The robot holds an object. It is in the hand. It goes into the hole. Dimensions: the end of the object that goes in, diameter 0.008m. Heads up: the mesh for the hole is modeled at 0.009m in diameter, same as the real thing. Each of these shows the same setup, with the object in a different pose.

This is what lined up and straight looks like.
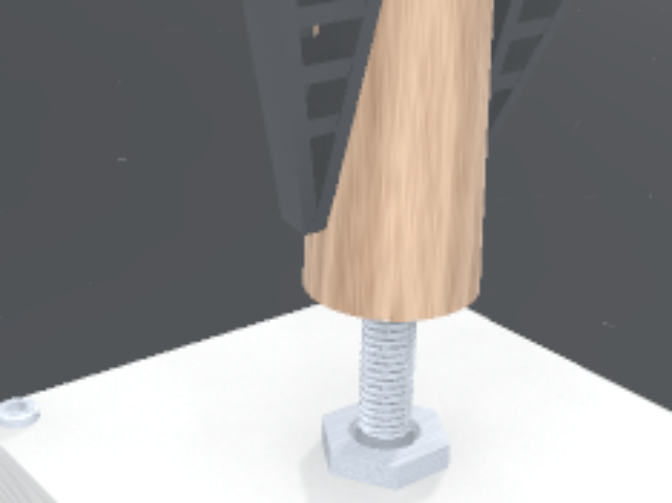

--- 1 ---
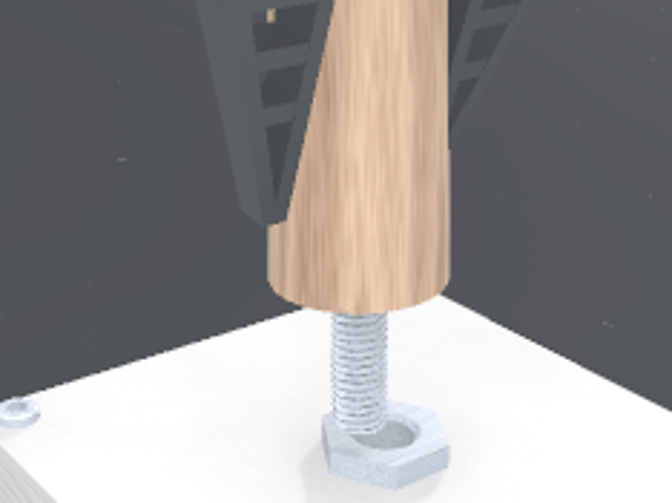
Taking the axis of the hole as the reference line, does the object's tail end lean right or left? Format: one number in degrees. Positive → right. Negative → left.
-2
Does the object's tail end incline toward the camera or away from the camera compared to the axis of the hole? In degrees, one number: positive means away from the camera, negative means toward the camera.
0
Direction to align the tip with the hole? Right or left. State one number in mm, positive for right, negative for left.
3.7
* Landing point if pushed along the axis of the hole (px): x=359, y=439
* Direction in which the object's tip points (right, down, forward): [0.01, 0.90, 0.44]

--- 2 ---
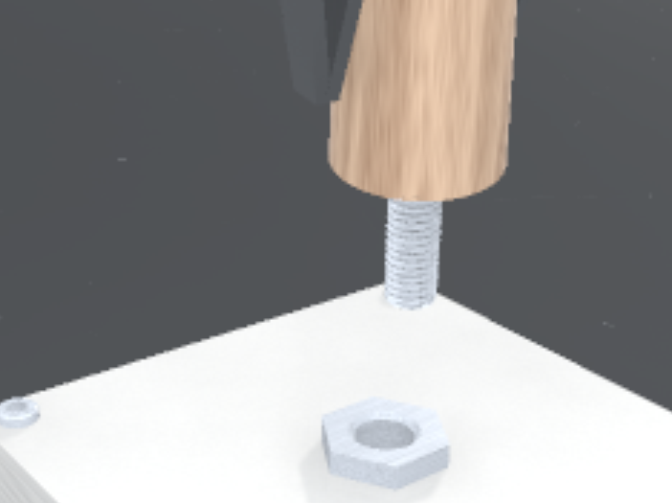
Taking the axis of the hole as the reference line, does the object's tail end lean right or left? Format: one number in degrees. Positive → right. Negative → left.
0
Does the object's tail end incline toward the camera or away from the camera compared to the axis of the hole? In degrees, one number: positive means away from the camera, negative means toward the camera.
-9
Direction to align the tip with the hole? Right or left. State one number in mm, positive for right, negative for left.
-2.8
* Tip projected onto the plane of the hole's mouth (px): x=404, y=394
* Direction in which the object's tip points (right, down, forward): [-0.01, 0.81, 0.58]

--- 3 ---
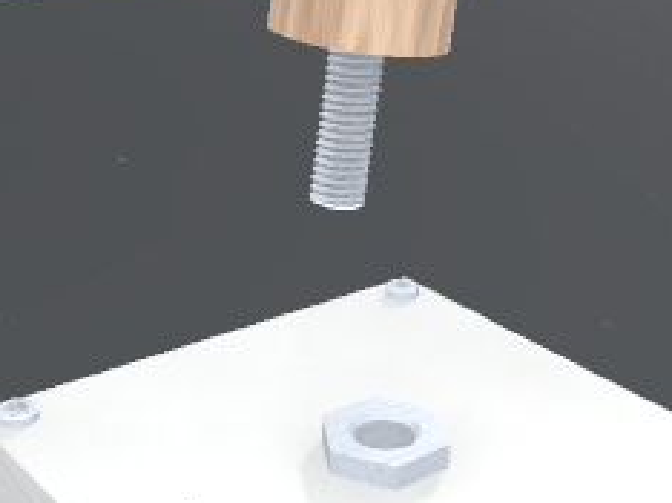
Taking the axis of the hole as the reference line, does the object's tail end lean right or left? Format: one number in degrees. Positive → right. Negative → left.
6
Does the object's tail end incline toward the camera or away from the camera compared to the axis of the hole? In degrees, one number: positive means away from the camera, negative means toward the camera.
4
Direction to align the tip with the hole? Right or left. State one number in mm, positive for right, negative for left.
8.1
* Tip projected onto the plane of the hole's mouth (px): x=331, y=403
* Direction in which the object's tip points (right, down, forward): [-0.13, 0.91, 0.39]

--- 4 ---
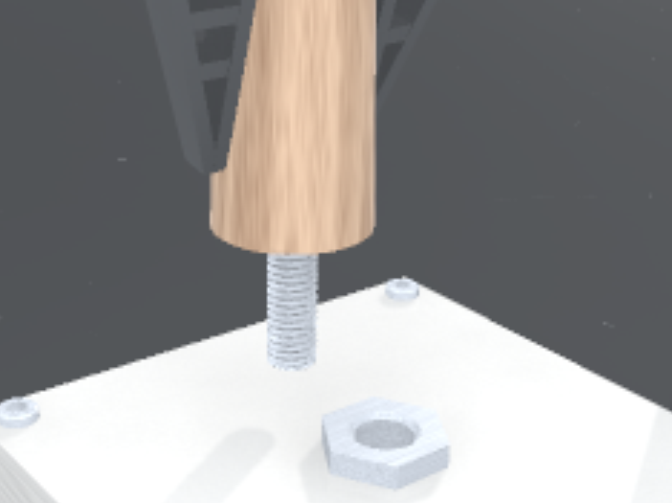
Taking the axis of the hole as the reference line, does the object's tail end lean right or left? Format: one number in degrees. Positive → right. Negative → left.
0
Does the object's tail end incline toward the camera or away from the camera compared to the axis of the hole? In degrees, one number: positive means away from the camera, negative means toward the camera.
0
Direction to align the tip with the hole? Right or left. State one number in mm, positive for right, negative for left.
14.5
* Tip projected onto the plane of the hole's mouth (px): x=291, y=376
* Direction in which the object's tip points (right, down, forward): [-0.02, 0.89, 0.45]

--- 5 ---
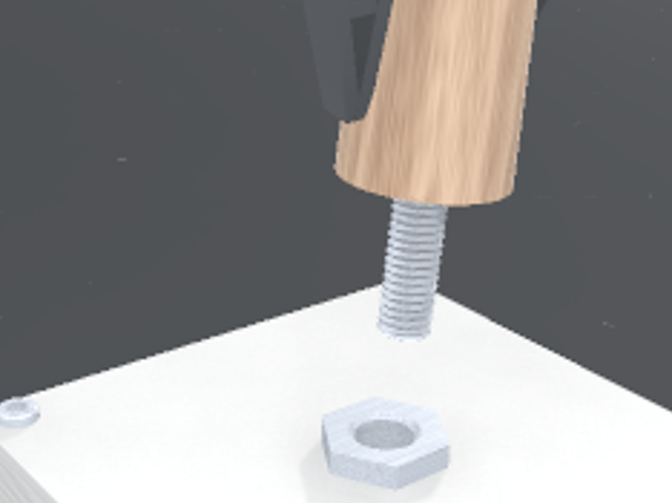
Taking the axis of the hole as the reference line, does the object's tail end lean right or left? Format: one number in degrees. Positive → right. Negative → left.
4
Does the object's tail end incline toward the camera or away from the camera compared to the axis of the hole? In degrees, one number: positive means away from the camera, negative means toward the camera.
3
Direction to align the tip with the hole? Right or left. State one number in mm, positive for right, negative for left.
-2.1
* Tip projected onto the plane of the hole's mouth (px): x=399, y=418
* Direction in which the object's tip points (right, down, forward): [-0.10, 0.91, 0.40]

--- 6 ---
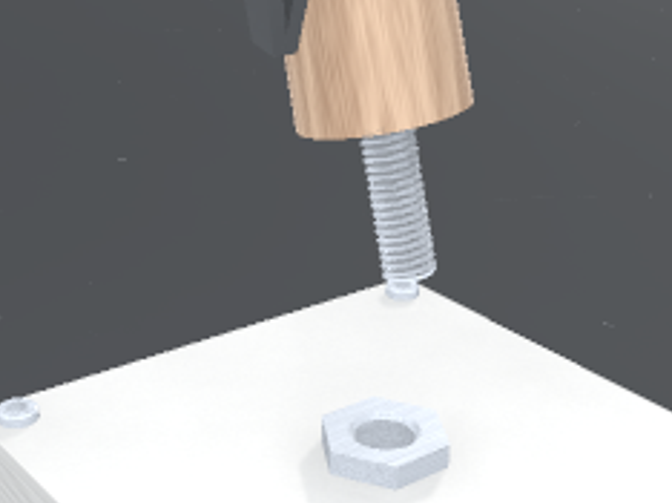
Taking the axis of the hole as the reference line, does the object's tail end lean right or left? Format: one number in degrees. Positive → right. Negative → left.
-12
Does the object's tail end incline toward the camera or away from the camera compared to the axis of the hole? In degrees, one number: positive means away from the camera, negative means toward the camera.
5
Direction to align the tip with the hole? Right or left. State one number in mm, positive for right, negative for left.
-2.6
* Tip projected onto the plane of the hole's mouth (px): x=402, y=412
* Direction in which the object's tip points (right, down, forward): [0.17, 0.92, 0.35]

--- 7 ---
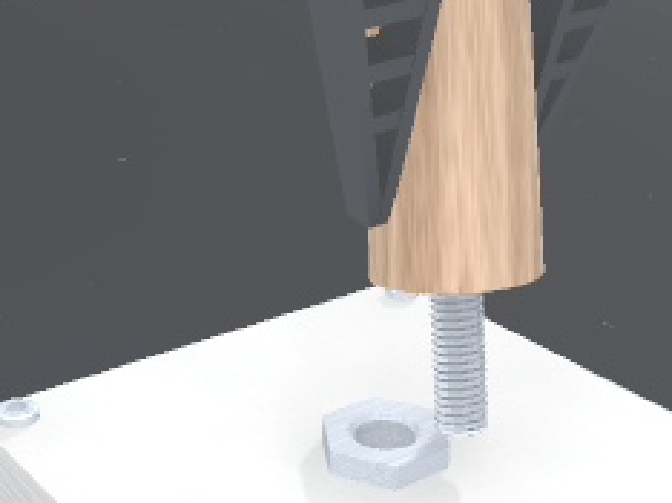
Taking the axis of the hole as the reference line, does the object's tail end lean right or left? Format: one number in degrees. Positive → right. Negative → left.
-6
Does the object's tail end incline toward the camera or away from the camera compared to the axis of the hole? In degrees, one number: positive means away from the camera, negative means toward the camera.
11
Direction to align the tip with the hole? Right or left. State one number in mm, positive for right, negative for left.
-11.3
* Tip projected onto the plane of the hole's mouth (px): x=461, y=435
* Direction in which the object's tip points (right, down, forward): [0.06, 0.96, 0.27]
